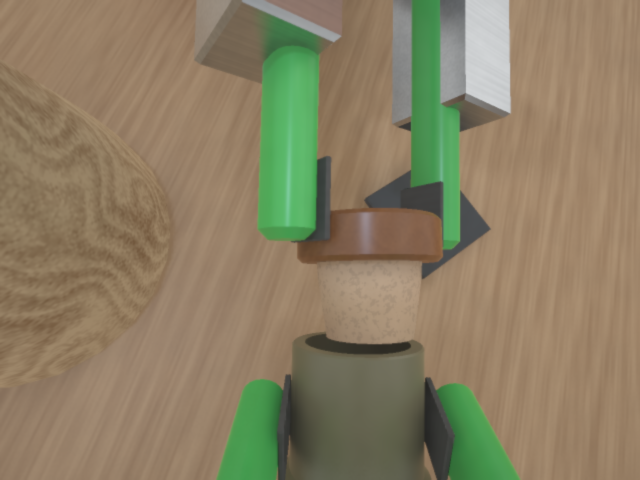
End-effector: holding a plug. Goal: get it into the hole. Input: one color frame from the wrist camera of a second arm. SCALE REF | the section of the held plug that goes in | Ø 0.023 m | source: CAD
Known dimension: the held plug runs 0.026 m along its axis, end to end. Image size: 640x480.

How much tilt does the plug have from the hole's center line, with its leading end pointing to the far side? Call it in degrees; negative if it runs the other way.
-1
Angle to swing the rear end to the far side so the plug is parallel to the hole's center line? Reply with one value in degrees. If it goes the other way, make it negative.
-1
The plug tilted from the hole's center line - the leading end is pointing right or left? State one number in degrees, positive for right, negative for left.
2
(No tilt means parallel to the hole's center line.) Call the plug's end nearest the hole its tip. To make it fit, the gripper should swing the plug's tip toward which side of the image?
Left
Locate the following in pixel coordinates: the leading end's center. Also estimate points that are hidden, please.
[369, 336]
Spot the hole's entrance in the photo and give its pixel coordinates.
[357, 342]
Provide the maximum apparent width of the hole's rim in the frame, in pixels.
106 px
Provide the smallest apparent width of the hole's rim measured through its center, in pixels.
22 px
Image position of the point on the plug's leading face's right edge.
[413, 336]
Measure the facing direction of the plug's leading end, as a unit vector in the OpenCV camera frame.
[0.01, 1.00, -0.10]
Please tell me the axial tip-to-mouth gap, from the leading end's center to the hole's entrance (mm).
1.6 mm
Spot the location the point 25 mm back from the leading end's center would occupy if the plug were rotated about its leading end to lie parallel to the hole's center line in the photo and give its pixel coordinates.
[371, 224]
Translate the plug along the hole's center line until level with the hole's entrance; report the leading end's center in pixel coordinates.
[369, 343]
